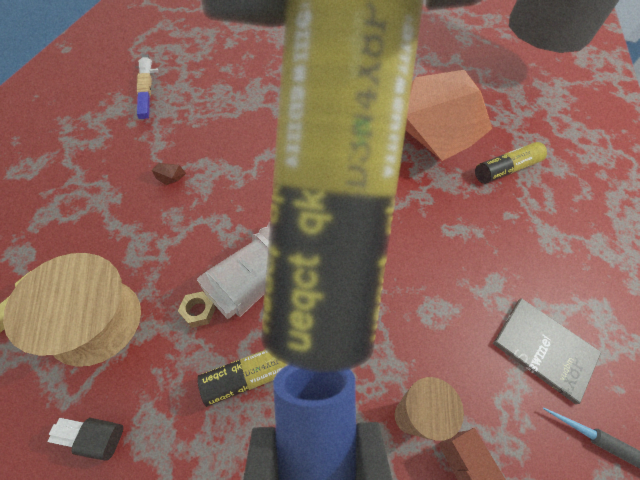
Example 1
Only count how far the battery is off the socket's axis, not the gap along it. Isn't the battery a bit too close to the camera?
Yes
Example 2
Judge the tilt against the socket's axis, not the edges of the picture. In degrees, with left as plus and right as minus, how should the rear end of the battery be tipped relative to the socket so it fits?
+7°
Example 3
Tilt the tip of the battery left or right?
Right
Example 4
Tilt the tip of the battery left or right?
Right
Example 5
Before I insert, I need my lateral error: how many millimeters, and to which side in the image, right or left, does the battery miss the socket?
0.9 mm, right
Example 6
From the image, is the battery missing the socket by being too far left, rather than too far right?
No
